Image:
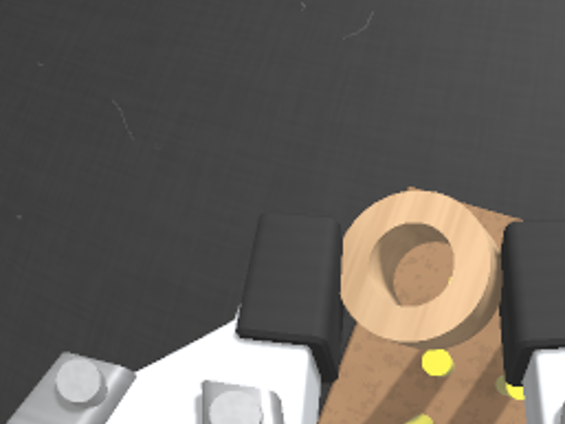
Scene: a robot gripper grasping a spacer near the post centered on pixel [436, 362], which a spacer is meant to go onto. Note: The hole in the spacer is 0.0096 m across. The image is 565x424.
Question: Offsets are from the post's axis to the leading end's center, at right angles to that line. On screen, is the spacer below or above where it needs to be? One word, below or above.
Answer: above

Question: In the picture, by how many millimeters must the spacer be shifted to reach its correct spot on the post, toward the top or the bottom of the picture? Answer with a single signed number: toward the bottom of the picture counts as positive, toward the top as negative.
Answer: +7.6 mm

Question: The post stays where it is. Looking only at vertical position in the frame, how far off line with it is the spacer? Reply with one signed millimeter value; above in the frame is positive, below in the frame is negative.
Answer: +7.6 mm

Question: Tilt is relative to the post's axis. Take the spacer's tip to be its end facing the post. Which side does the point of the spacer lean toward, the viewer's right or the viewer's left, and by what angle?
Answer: The viewer's right, 14.8°

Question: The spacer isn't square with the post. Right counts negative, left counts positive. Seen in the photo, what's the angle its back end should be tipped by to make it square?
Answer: -14.8°

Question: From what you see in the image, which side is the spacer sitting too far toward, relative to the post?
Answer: The right

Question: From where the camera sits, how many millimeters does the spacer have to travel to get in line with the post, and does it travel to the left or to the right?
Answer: 2.8 mm, to the left
